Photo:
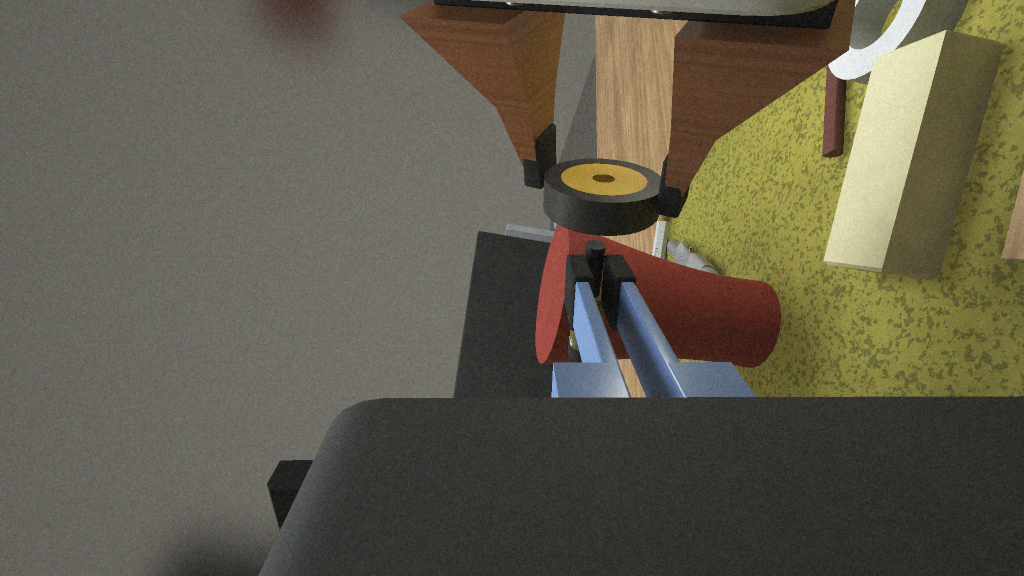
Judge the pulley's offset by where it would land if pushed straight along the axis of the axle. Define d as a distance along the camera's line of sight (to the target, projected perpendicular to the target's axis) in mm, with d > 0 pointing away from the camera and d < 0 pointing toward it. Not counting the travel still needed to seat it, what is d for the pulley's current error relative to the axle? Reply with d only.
2
